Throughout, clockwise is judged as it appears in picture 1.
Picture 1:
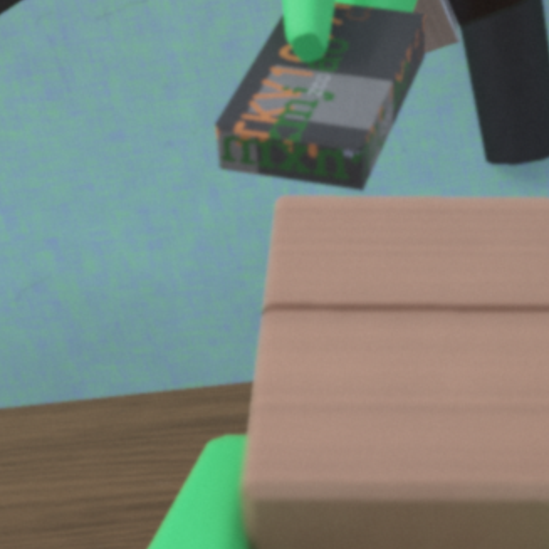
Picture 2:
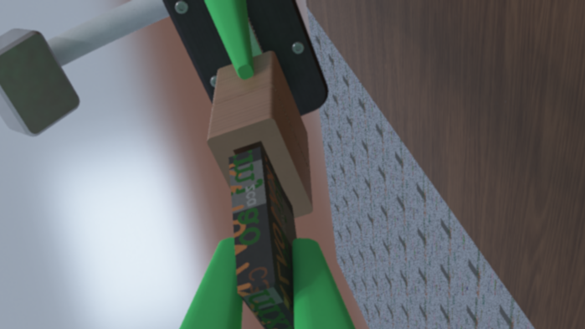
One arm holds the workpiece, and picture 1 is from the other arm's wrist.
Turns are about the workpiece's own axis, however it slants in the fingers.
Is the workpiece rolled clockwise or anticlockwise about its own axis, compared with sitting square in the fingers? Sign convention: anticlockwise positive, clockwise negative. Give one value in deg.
-21
